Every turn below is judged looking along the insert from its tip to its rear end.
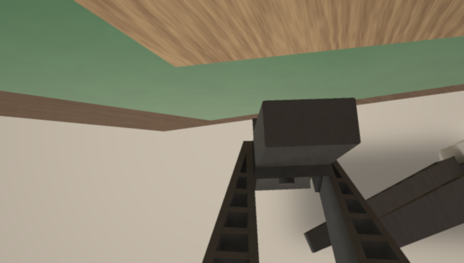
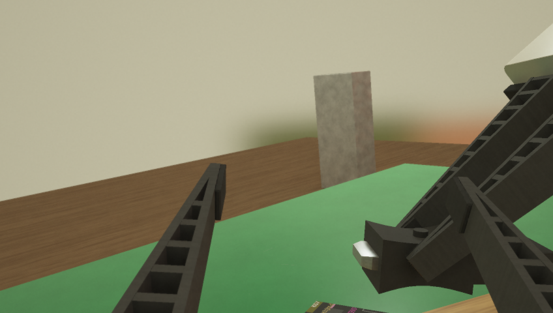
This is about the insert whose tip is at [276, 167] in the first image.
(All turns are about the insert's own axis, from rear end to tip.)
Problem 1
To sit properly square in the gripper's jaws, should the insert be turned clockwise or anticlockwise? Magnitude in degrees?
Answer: anticlockwise, 5°
